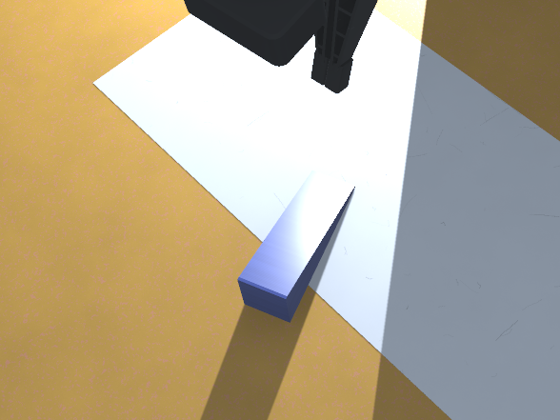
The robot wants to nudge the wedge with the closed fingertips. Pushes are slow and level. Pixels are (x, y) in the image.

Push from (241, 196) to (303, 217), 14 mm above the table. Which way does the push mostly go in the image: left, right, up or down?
right

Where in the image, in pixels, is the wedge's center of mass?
(290, 254)

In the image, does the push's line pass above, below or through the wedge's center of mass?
Above it

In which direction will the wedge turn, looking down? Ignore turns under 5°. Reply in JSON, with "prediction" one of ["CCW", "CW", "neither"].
{"prediction": "CW"}
